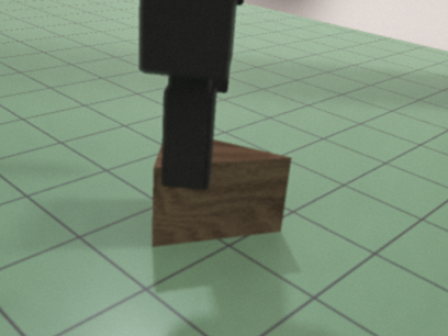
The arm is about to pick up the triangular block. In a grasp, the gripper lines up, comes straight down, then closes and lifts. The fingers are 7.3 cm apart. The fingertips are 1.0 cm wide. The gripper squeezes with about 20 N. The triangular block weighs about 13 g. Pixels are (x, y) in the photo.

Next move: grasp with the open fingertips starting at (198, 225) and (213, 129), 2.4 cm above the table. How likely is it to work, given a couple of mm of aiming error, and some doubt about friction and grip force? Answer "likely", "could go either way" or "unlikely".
likely
